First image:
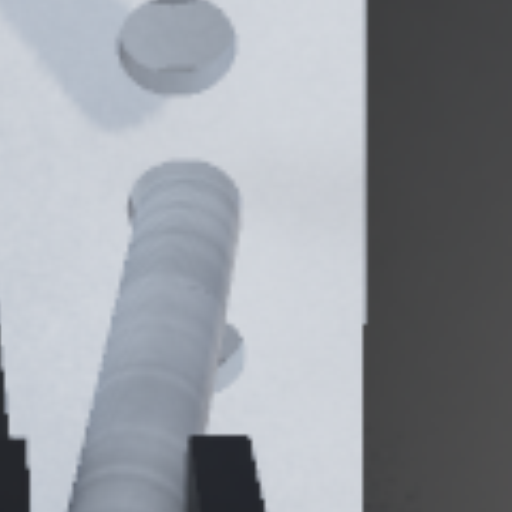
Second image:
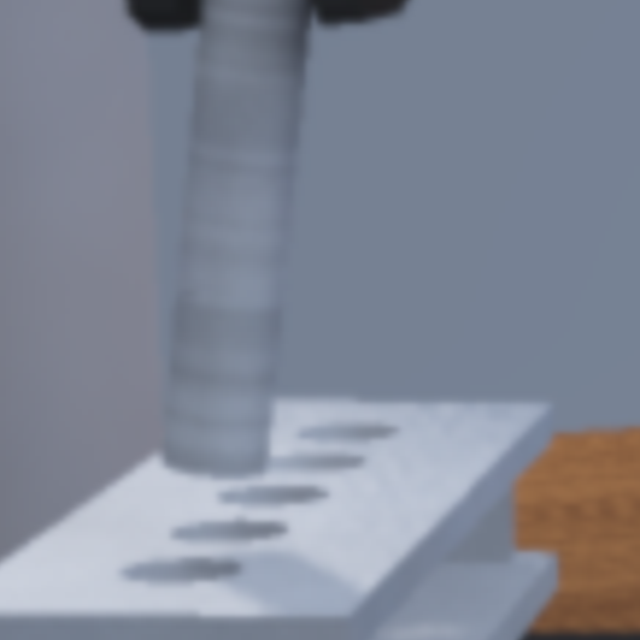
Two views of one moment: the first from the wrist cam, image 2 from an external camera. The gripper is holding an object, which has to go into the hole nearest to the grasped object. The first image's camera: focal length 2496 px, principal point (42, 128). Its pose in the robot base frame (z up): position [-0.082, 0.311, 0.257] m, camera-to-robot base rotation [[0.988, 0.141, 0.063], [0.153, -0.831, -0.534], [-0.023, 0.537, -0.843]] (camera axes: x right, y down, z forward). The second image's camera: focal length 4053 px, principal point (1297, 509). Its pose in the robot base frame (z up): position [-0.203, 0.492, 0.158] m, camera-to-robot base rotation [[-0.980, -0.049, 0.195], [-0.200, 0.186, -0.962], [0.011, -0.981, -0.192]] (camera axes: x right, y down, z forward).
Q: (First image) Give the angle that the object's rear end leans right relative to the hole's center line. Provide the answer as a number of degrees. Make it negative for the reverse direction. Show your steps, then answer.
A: Tip at (188, 218)
30 mm back along its center line: (139, 466)
If it were straight, that would be at (200, 473)
The difference has a component of 60.9 px left
At about 15.03 px/mm, that's 60.9 / 15.03 = 4.1 mm
Its rear end leans asin(4.1 / 30) = 8° that way, so its tip points right
=> -8

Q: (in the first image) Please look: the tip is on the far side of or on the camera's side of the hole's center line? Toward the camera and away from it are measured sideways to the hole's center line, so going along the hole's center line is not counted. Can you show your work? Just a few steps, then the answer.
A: The first image: tip at (188, 218), hole at (184, 207)
The second image: tip at (214, 466), hole at (229, 531)
Let g be the gap along the axis, d the offset away from the first image's camera, and s the offset to the right in the first image
s ≈ 0.3 mm
In the first image it looks 0.9 mm out along the axis: 0.56 g + 0.83 d = 0.9
In the second image it looks 5.0 mm out along the axis: 0.98 g + 0.19 d + 0.05 s = 5.0
Solving: g = 5.6 mm, d = -2.7 mm
=> Camera's side

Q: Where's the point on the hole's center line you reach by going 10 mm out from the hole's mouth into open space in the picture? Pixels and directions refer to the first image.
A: (187, 281)

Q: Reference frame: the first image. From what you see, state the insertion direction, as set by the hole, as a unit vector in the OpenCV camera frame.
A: [0.02, -0.54, 0.84]

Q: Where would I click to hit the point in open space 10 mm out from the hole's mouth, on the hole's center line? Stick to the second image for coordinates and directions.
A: (224, 405)

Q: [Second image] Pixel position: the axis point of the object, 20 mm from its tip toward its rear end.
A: (237, 212)

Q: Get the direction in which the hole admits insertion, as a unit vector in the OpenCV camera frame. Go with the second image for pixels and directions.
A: [-0.01, 0.98, 0.19]

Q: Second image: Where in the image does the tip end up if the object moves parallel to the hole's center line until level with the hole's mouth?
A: (217, 538)

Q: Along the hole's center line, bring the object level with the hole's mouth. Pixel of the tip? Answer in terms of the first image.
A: (186, 177)

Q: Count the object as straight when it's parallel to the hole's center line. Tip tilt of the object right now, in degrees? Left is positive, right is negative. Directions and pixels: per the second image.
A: +7°

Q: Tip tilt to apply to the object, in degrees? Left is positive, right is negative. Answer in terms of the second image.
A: -7°

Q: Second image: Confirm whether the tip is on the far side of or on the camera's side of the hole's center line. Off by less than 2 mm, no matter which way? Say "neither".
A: Camera's side

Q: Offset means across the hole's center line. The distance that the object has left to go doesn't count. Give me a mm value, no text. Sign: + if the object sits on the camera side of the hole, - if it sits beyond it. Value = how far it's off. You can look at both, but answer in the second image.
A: 2.7

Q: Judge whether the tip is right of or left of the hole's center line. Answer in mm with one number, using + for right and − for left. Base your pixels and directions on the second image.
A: -1.0

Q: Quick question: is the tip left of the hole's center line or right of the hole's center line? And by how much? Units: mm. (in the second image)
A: 1.0 mm left
